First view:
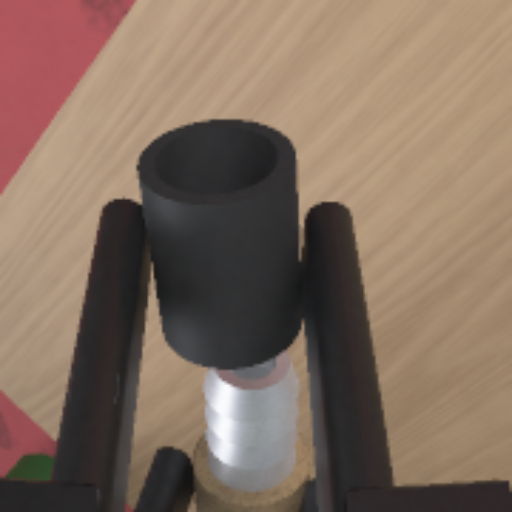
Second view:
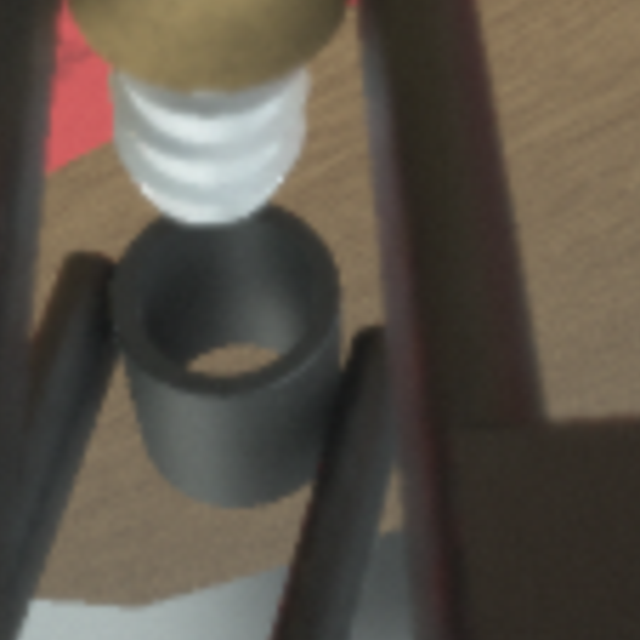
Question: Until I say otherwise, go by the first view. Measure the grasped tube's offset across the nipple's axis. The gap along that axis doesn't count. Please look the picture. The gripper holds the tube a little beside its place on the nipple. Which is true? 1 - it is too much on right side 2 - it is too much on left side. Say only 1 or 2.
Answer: 2

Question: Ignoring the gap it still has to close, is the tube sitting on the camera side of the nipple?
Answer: Yes

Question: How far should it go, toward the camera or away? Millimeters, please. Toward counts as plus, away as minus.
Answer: -5.0 mm

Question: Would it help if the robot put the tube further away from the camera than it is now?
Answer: Yes

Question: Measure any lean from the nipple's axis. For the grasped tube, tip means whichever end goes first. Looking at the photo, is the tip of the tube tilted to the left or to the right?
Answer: To the right.

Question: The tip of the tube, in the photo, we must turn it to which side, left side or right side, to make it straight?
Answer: left

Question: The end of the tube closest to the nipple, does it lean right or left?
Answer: It leans right.
